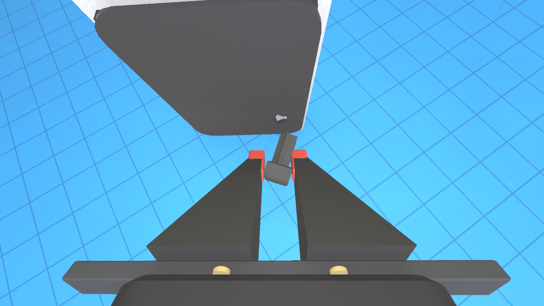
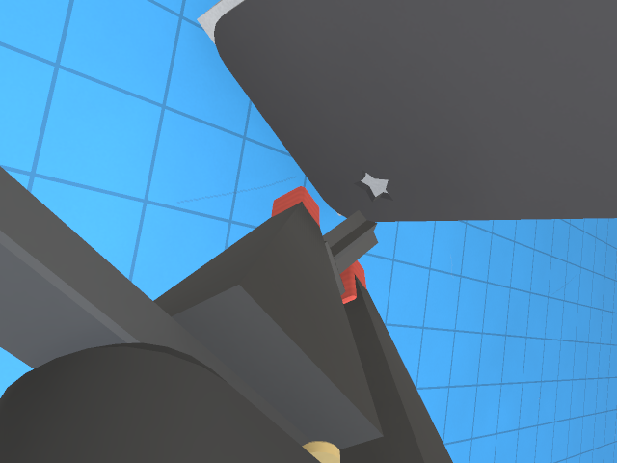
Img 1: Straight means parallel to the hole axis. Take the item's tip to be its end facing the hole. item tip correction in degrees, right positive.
-19

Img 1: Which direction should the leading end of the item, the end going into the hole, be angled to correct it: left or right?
left

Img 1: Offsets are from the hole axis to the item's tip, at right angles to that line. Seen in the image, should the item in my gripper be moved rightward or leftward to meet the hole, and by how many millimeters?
Leftward, 5.1 mm
